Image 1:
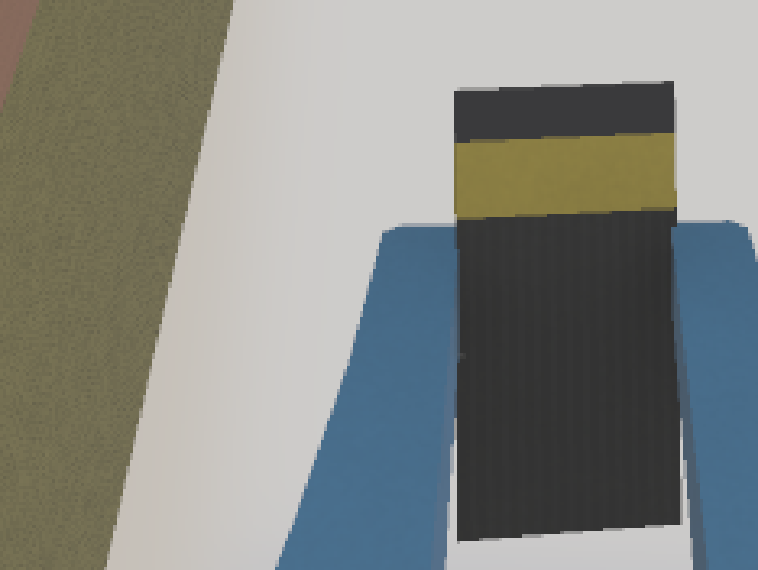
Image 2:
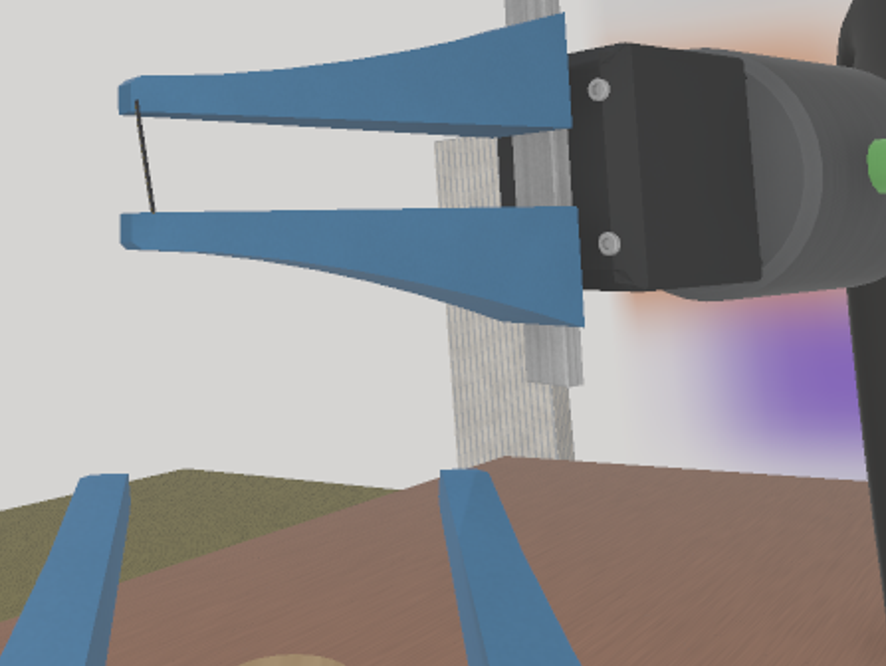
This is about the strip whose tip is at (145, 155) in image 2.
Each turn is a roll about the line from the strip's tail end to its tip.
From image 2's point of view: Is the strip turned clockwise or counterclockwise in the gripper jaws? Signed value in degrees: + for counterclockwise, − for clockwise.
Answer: 8
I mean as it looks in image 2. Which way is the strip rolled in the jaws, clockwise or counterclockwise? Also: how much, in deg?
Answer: Counterclockwise, 8°
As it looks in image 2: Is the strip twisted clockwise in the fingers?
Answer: No
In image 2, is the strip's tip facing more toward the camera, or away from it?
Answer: Toward
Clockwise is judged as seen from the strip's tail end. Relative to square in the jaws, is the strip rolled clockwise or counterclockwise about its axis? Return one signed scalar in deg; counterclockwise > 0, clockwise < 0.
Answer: -8
